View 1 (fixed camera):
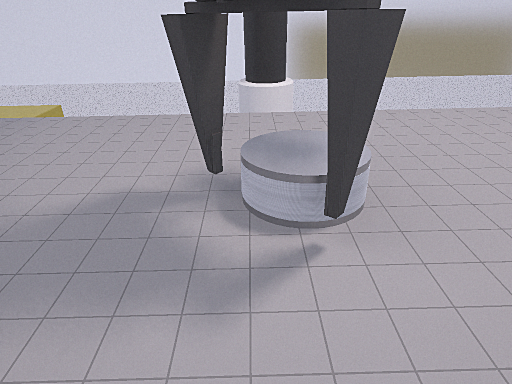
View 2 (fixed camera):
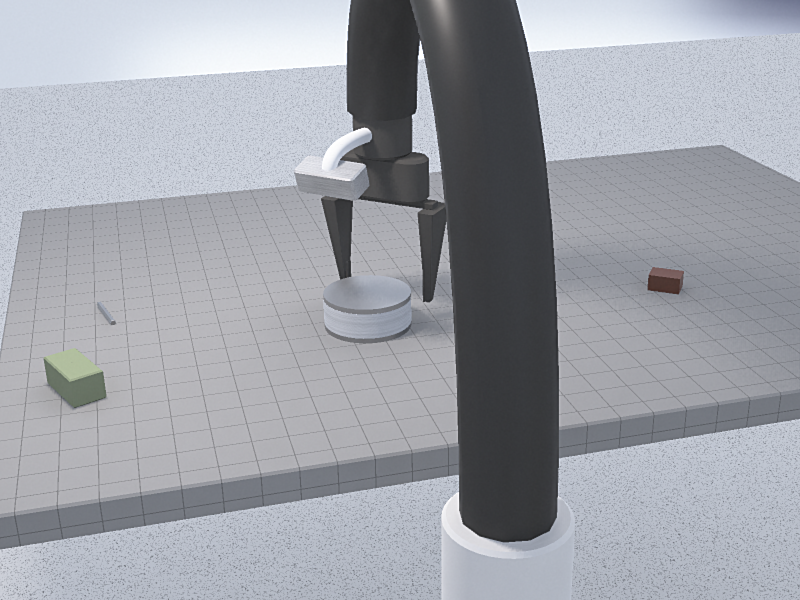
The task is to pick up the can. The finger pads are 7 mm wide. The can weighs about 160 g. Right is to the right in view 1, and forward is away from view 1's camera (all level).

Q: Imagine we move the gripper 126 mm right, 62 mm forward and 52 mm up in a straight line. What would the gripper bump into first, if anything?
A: The can
